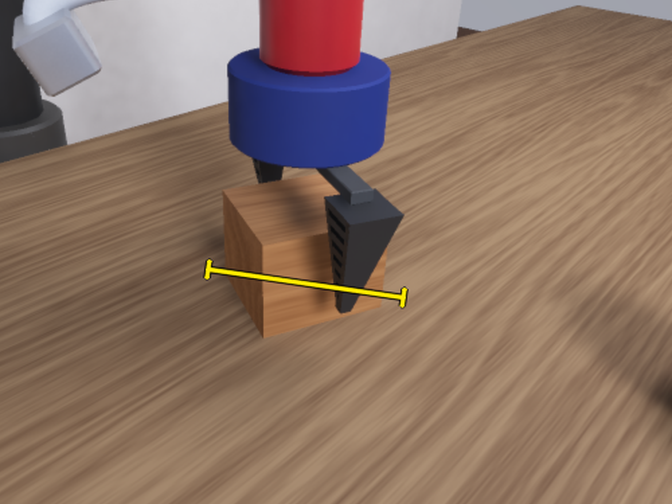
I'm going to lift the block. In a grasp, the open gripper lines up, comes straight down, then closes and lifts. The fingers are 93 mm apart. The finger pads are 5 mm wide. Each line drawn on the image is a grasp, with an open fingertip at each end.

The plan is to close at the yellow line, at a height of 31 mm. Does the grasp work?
No
